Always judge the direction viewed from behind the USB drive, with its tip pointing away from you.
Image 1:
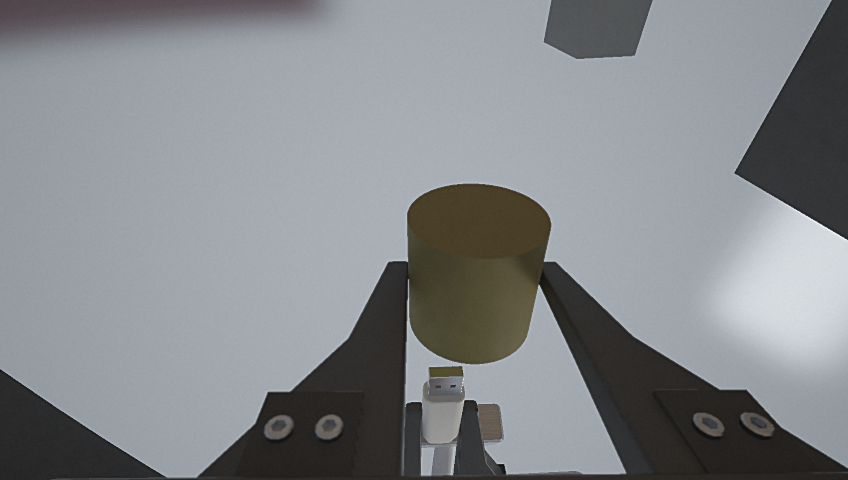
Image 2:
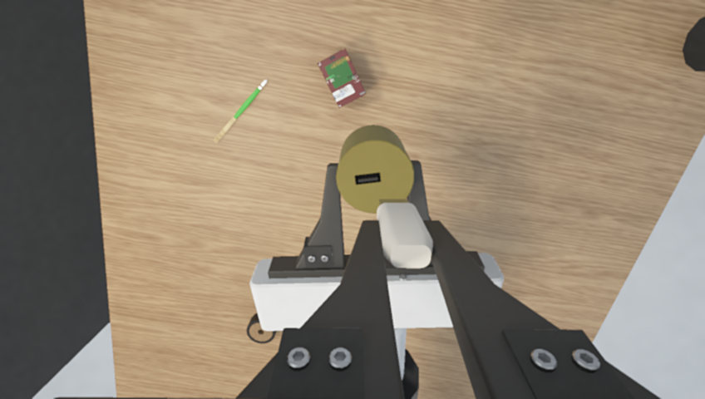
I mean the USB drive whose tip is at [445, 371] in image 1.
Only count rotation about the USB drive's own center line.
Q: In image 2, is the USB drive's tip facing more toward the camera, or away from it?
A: Away
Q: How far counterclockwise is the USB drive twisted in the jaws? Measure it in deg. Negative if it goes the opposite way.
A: 0
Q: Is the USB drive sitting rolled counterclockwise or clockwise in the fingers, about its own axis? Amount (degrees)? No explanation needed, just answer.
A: 0°
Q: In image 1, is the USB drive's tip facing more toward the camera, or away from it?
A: Toward
